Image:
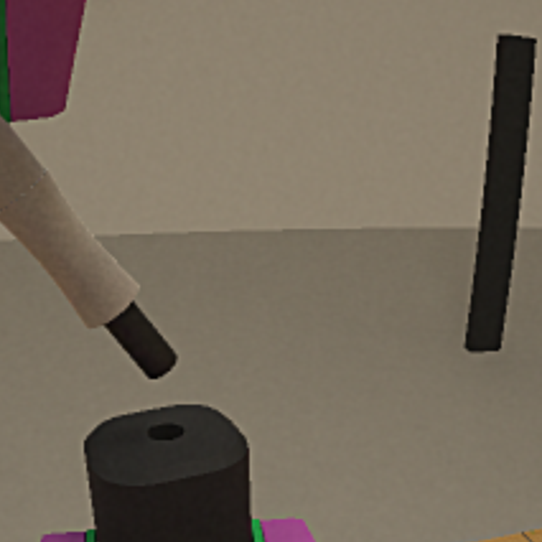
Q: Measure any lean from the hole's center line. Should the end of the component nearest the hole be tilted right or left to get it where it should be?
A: left
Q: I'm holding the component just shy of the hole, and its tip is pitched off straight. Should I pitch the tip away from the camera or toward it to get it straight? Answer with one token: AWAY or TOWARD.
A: TOWARD
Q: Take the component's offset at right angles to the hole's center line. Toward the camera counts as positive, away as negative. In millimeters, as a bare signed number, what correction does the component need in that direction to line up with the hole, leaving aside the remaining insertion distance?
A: -2.2
